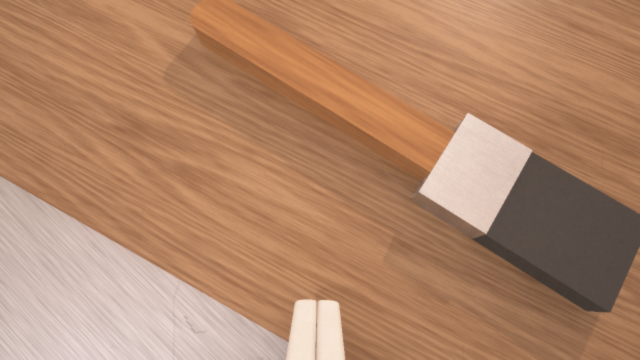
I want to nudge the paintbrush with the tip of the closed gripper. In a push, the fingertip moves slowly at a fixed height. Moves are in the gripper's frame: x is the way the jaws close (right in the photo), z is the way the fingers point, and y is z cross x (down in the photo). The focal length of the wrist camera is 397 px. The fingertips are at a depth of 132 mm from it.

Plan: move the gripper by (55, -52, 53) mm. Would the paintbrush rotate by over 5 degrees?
Yes.
